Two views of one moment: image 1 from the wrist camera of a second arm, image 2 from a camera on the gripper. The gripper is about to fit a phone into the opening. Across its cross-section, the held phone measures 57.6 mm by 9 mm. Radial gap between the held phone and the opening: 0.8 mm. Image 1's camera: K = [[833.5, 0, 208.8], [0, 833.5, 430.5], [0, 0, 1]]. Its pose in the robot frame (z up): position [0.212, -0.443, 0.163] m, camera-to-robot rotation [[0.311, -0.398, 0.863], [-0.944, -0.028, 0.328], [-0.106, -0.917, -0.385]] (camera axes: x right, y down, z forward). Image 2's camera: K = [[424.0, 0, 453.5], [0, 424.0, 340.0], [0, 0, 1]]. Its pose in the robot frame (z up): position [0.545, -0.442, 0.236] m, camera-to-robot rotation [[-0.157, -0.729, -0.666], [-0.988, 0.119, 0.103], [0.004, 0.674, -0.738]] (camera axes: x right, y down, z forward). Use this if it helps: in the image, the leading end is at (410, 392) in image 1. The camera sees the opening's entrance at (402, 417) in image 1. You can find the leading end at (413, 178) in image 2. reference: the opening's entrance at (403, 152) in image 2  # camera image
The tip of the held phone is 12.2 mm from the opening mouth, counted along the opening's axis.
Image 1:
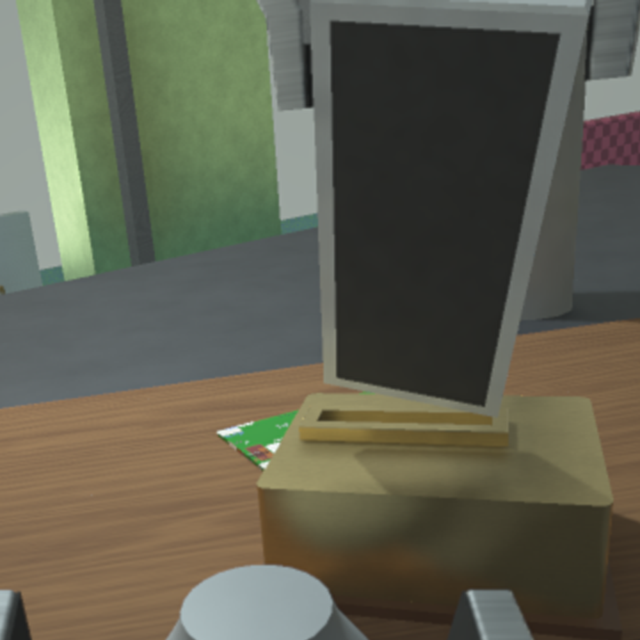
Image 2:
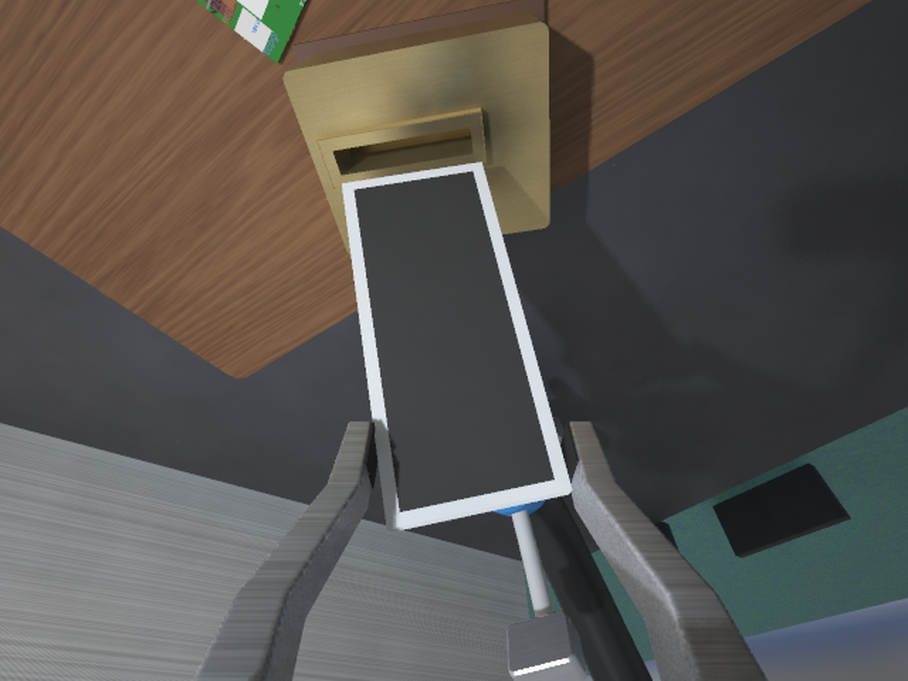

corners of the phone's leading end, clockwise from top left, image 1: (333, 369), (497, 400), (494, 416), (328, 383)
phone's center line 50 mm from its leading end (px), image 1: (420, 280)
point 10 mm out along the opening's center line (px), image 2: (401, 160)
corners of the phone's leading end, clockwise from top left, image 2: (344, 182), (478, 162), (477, 173), (348, 193)
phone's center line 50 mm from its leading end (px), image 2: (434, 283)
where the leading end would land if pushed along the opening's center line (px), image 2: (414, 167)
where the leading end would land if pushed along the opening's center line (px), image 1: (411, 425)
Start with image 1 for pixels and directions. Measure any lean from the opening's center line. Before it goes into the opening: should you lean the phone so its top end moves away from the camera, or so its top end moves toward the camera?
away
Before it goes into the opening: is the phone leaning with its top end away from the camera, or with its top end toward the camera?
toward
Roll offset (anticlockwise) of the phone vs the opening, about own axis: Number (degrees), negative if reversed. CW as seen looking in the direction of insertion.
-6
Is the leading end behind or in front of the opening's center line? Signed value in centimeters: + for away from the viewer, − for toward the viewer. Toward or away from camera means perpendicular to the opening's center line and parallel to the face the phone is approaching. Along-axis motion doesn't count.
-0.7
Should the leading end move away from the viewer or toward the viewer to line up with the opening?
away
